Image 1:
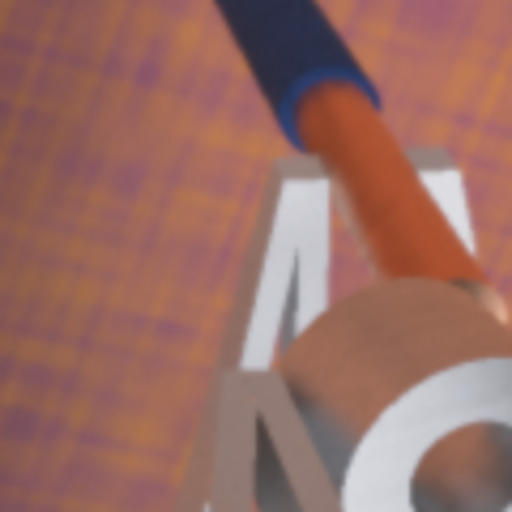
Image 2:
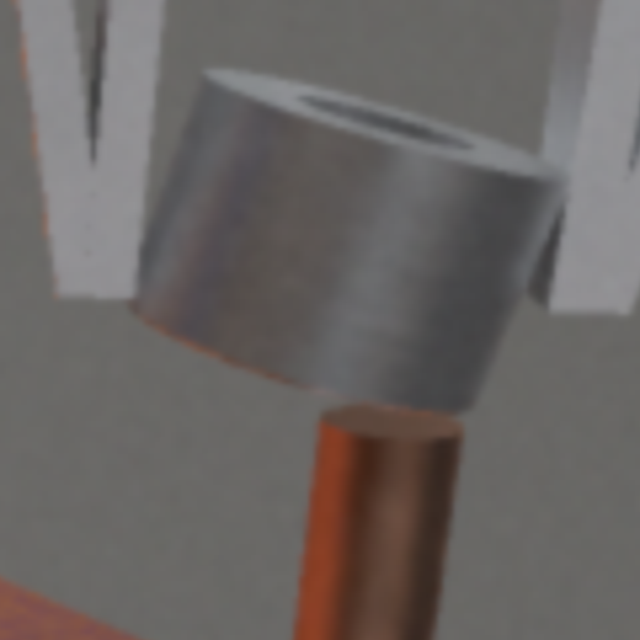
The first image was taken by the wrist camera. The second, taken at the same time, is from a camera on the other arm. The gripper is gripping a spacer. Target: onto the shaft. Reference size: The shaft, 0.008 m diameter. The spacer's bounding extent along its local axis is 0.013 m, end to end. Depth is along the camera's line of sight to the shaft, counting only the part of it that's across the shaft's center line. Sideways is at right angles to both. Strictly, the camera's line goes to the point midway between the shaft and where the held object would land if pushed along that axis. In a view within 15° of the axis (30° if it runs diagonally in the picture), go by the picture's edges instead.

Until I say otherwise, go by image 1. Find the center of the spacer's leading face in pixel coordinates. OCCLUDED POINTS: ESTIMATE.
(383, 387)
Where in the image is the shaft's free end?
(456, 322)
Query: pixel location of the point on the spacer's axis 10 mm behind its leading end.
(447, 453)
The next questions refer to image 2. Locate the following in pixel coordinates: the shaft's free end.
(391, 421)
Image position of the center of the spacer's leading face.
(295, 351)
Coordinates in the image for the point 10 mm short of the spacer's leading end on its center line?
(362, 179)
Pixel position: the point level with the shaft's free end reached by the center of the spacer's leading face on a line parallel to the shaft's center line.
(285, 432)
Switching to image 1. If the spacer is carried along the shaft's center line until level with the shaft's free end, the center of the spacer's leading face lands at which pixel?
(369, 359)
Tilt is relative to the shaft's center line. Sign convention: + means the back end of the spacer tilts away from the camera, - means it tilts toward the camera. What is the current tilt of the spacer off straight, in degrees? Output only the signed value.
+8
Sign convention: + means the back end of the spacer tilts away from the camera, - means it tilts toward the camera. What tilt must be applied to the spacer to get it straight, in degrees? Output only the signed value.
-8
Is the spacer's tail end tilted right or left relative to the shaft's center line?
right
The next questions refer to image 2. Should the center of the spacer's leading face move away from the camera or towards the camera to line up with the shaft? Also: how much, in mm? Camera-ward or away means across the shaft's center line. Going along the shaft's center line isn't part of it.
4.8 mm away
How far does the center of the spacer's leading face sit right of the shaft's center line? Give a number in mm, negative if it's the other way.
-5.6
